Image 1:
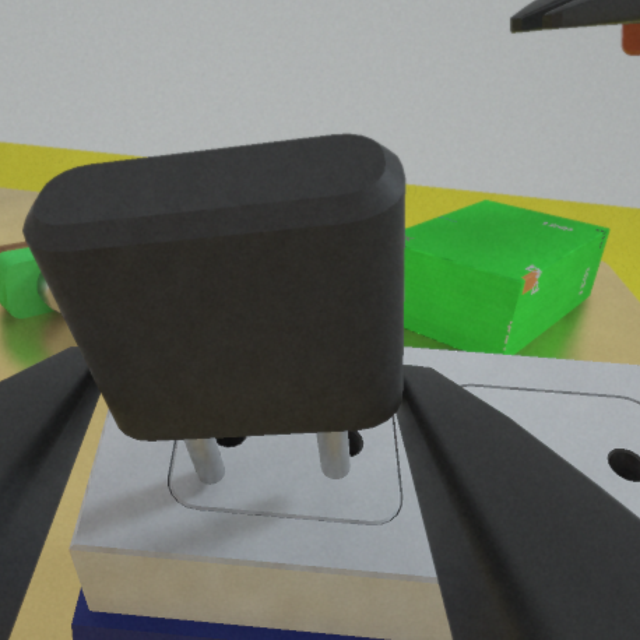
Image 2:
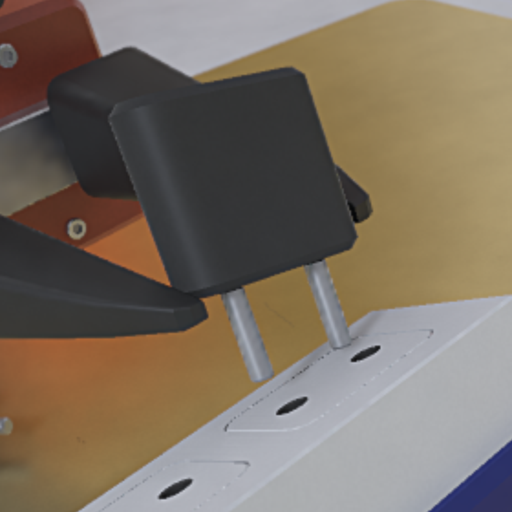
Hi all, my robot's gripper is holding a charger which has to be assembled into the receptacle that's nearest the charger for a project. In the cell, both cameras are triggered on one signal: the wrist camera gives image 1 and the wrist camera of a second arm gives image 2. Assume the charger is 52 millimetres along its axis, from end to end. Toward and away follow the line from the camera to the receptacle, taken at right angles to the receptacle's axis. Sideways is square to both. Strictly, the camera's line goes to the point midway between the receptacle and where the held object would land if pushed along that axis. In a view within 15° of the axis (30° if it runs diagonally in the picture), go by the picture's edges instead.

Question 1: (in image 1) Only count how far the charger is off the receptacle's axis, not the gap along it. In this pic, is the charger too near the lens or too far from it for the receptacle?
Too near
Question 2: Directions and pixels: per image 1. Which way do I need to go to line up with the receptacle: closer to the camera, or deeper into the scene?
Deeper into the scene.
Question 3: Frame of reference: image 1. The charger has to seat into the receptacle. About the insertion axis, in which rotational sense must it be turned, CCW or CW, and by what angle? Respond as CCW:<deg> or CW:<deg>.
CW:2
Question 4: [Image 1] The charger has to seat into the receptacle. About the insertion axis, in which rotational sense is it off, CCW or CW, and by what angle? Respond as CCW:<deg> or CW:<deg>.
CCW:2
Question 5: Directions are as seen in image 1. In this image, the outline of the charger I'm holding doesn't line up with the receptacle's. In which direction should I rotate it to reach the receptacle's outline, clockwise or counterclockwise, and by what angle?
Clockwise, 2°.
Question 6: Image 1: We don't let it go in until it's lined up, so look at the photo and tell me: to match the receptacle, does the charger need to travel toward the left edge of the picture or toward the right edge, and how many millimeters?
Toward the right edge, 1.4 mm
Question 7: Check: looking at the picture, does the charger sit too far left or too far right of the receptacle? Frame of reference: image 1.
Too far left
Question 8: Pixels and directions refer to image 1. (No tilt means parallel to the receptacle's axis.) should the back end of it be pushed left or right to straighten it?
right
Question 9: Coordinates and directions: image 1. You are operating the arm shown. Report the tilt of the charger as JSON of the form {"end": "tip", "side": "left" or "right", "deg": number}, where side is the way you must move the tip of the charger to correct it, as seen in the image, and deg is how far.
{"end": "tip", "side": "left", "deg": 11}
